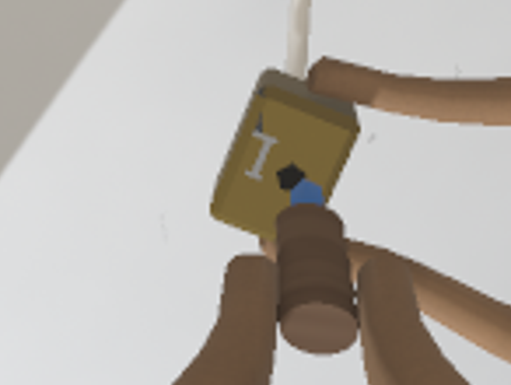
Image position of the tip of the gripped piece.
(306, 193)
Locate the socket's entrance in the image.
(291, 178)
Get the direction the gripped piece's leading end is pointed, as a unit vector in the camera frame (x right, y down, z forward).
[0.00, -0.43, 0.90]
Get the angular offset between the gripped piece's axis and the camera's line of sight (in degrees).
19.5
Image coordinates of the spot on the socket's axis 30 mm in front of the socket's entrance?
(290, 231)
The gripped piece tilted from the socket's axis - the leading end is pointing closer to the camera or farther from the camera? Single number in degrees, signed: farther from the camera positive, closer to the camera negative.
-0.6
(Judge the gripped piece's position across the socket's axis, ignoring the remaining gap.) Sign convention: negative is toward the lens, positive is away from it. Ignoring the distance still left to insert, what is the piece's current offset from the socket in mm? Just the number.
-5.6
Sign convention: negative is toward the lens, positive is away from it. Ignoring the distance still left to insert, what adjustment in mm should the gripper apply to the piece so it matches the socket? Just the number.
5.6
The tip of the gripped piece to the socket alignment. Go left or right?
left
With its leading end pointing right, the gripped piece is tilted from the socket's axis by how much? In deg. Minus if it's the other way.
-1.3
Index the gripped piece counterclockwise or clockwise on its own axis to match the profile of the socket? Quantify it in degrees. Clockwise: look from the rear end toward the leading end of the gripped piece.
Unclear from this view: somewhere between 17.0 degrees clockwise and 14.0 degrees counterclockwise. I'd look again from closer, or from another side.
